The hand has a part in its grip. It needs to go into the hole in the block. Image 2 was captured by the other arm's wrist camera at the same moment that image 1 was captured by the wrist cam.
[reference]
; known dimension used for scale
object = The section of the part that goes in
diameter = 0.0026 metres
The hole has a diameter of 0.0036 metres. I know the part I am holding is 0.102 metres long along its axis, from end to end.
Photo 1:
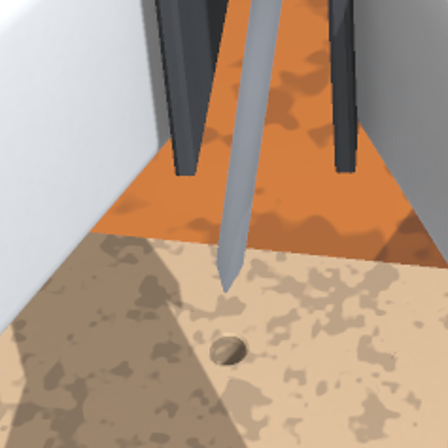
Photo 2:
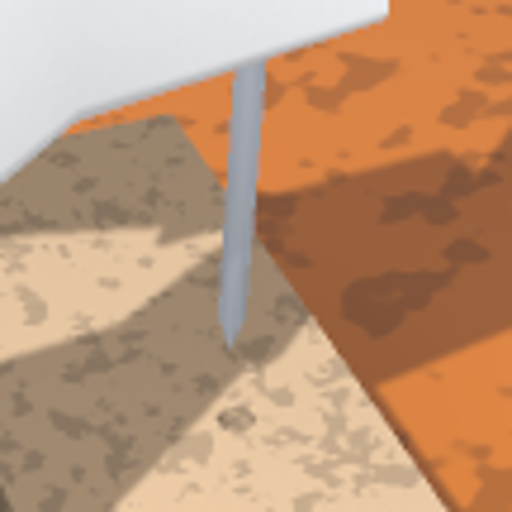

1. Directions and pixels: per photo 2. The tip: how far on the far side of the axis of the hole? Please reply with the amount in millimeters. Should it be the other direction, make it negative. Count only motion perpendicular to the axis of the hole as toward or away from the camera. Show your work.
Photo 2: tip at (229, 345), hole at (237, 416)
Photo 1: tip at (225, 291), hole at (227, 348)
Let g be the gap along the axis, d the offset away from photo 2's camera, and s the offset to the right in photo 2
s ≈ -0.7 mm
In photo 2 it looks 6.7 mm out along the axis: 0.76 g + 0.64 d = 6.7
In photo 1 it looks 0.0 mm across the axis (right is positive): -0.81 d + 0.59 s = 0.0
Solving: g = 9.2 mm, d = -0.5 mm
So: -0.5
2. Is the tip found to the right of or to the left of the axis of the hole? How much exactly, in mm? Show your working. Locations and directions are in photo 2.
Tip at (229, 345), hole at (237, 416)
Gap along the axis ≈ 9.1 mm
Pushed straight in, it lands at (230, 419)
Its miss has a component of 6.6 px to the left
Scale that way ≈ 10.09 px/mm
Offset = 6.6 / 10.09 = 0.7 mm
So: Left, 0.7 mm
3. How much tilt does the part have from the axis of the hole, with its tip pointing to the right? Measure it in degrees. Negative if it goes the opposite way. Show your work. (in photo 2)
Tip at (229, 345)
20 mm back along its center line: (242, 177)
If it were straight, that would be at (228, 163)
The difference has a component of 14.0 px to the right
At about 11.42 px/mm, that's 14.0 / 11.42 = 1.2 mm
Its top leans asin(1.2 / 20) = 3° that way, so its tip points to the left
So: -3
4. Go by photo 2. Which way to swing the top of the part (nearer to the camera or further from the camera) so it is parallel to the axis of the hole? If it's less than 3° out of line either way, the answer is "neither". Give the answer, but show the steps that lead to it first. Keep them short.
If it were straight, the part would be seen about 52° from end-on
It's seen about 46° from end-on
Its top leans 52 - 46 = 6° nearer to the camera, so its tip points further from the camera
So: Further
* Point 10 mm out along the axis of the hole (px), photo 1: (225, 278)
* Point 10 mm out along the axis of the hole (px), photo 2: (236, 335)
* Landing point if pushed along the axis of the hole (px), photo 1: (227, 355)
